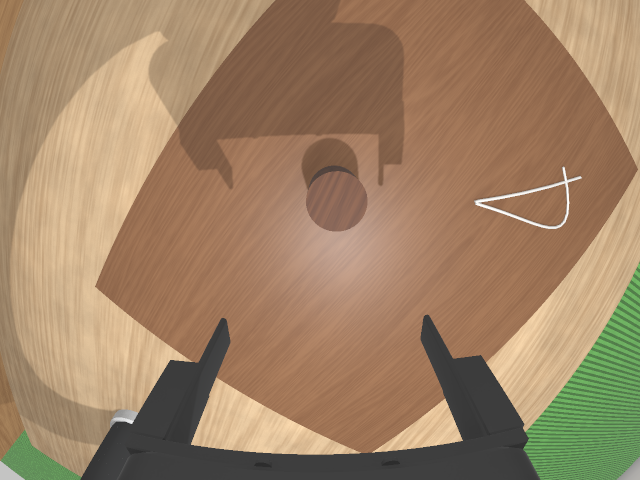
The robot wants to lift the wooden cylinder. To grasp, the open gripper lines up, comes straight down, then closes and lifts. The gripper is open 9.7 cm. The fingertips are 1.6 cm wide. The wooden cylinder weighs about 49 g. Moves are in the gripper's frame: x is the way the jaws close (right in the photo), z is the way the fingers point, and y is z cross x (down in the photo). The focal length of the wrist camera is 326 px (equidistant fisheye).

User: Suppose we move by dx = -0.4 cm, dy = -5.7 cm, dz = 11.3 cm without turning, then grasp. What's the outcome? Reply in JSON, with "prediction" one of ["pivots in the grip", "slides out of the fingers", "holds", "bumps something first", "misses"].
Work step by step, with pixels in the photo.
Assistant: Open fingertips: [255, 185] and [380, 183]
Their height above the table: 3.5 cm
Way in: clear.
The fingers overlap it by 1.7 cm from their tips.
Width at the pads: 4.2 cm
Once gripped, the pads press on it about 15° from head-on.
Weight: about 49 g
Center of mass: [335, 195], 1.1 cm horizontally from the middle of where it's gripped
The pads can hold that.
Answer: {"prediction": "holds"}
